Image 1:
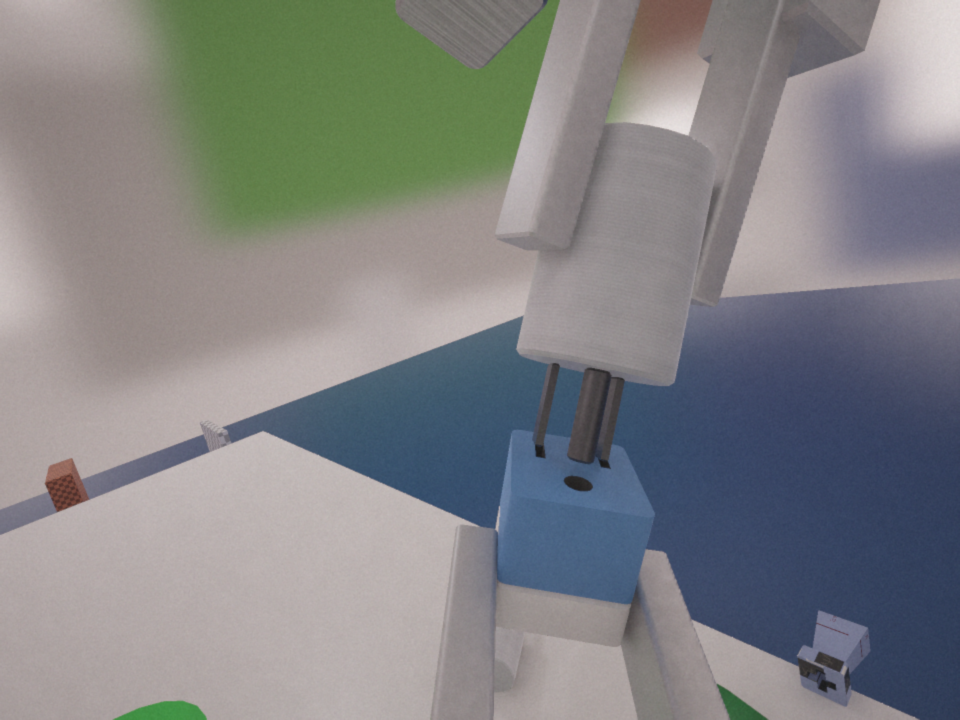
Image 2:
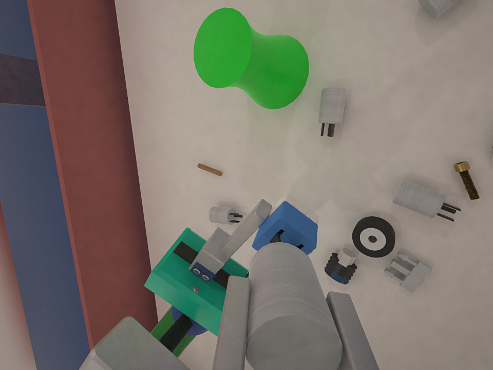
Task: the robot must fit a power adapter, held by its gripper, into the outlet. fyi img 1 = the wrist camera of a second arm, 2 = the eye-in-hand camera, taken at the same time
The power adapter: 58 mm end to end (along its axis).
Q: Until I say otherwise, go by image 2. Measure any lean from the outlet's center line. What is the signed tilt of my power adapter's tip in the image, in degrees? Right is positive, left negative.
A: -12°

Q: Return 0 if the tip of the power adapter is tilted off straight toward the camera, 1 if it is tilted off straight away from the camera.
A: 1

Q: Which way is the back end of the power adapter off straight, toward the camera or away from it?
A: Toward the camera, by 15°.

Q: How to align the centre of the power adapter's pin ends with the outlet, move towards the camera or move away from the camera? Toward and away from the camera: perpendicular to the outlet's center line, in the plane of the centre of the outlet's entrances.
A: towards

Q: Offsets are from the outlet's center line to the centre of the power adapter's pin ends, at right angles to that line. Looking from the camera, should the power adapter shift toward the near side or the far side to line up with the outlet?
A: Near side
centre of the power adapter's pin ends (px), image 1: (573, 455)
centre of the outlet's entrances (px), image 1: (574, 467)
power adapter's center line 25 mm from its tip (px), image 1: (600, 325)
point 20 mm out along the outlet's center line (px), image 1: (595, 368)
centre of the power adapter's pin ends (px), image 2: (278, 250)
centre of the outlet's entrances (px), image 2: (282, 246)
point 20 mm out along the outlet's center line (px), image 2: (275, 275)
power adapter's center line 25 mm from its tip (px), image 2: (283, 282)
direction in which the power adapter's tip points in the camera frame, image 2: [0.05, -0.24, 0.97]
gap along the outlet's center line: 3 mm
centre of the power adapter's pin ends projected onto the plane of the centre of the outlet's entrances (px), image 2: (279, 246)
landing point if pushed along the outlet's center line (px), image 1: (570, 470)
